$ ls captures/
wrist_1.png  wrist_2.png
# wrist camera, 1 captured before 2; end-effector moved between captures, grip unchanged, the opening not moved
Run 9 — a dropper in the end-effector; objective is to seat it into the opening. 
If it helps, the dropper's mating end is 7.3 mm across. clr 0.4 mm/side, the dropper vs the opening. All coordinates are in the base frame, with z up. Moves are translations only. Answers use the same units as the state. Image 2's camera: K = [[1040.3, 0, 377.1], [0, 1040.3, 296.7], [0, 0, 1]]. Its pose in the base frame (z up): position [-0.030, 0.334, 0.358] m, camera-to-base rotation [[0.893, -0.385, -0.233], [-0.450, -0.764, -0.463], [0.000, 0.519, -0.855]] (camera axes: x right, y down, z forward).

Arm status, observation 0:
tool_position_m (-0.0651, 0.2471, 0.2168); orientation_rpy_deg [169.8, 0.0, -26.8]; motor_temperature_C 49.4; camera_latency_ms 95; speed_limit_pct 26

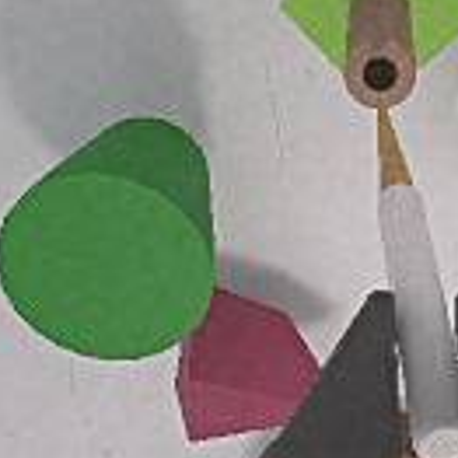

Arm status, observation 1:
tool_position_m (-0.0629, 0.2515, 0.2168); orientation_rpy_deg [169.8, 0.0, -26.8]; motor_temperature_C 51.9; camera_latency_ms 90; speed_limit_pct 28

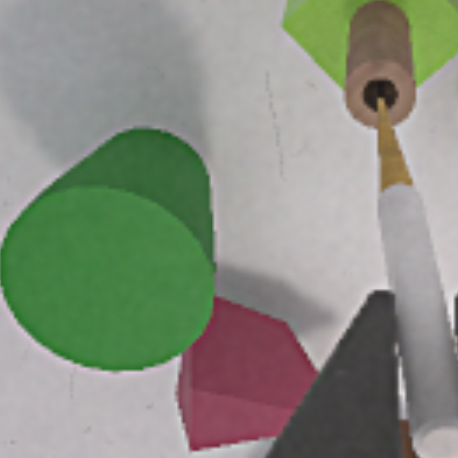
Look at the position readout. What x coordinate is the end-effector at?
-0.0629

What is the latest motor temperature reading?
51.9 C

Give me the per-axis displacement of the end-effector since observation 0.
(0.0022, 0.0044, 0.0000)
